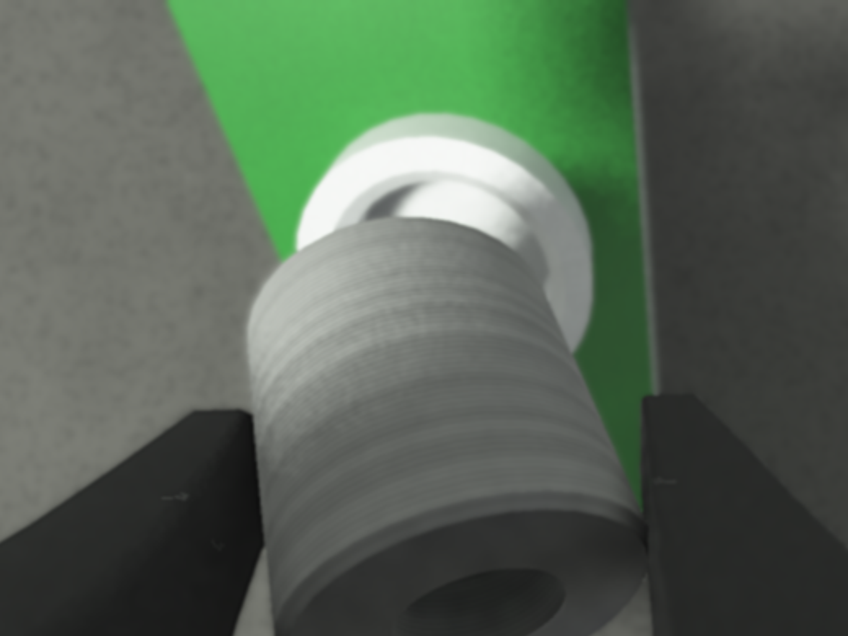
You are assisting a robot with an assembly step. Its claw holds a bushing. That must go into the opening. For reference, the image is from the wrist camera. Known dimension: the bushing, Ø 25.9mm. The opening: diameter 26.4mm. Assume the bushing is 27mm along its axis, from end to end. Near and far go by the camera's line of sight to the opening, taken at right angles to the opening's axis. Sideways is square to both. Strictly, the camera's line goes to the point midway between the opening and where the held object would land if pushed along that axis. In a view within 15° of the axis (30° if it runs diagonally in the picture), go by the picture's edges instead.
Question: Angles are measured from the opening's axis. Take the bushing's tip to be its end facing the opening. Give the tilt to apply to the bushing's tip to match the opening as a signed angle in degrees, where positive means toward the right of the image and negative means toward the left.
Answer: +20.8°

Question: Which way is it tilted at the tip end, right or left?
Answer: left

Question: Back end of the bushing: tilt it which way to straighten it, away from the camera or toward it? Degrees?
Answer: Toward the camera, 3.7°

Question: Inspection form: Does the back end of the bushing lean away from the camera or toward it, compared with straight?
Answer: The back end leans 3.7° away from the camera.

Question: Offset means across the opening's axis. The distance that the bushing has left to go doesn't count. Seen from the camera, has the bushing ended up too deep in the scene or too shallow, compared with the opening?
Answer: Too shallow

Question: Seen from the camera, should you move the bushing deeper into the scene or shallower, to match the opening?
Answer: Deeper
